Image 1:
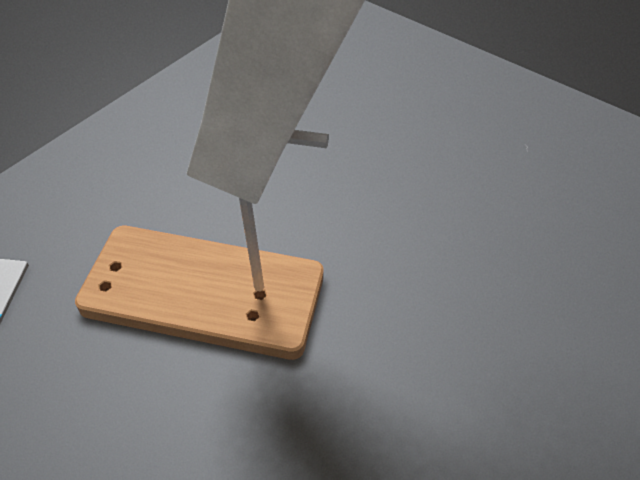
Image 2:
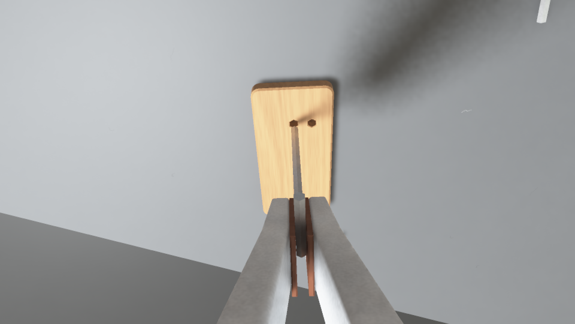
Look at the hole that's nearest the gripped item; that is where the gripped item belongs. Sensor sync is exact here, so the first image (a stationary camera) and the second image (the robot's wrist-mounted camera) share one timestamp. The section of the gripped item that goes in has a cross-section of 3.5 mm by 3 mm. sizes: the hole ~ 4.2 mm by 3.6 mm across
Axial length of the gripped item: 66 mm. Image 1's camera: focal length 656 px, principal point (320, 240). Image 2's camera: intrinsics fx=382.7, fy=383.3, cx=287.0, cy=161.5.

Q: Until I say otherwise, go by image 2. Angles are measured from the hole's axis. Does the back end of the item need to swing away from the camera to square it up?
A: No

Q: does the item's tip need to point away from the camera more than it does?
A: yes

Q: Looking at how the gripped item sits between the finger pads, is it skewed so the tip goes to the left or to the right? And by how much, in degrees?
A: 0°

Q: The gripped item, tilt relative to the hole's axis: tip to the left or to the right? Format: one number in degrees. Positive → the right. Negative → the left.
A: 0

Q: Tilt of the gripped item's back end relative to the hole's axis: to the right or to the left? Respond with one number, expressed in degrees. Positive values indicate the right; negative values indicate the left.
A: 0
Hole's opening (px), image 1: (260, 294)
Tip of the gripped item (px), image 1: (259, 287)
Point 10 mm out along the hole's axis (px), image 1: (258, 275)
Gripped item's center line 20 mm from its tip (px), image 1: (252, 247)
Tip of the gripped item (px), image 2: (294, 129)
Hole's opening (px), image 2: (293, 124)
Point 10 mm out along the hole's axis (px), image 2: (294, 136)
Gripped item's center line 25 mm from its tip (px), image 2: (296, 166)
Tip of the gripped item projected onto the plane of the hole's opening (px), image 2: (294, 124)
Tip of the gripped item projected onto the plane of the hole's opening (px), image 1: (259, 294)
